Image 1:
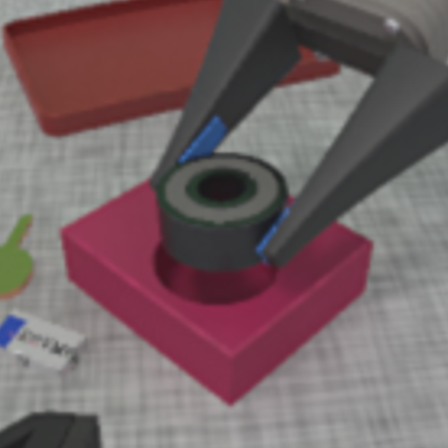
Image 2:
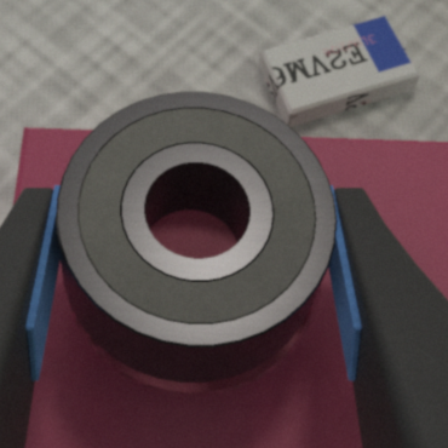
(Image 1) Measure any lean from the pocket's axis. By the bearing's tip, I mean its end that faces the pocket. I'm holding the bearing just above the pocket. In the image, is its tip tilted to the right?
Yes

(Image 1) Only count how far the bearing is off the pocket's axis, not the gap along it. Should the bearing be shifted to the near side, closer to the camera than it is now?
Yes

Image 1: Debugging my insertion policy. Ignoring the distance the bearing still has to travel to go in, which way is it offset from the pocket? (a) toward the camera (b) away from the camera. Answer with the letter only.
b

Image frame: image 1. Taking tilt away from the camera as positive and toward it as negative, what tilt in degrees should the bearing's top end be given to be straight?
-1.9°

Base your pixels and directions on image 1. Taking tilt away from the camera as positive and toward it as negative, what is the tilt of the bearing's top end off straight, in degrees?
+1.9°

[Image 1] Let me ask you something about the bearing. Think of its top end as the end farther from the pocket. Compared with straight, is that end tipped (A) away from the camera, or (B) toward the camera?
A

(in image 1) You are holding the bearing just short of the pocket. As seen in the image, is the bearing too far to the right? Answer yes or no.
Yes

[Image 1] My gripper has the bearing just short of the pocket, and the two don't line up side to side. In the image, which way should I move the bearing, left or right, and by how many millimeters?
Left, 2.0 mm

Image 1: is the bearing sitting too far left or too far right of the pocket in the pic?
too far right
